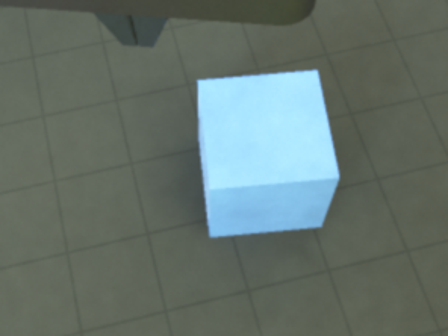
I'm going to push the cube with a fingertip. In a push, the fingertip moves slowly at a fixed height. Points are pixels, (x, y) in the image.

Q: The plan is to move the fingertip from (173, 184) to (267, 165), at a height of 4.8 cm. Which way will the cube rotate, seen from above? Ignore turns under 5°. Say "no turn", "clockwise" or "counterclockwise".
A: counterclockwise
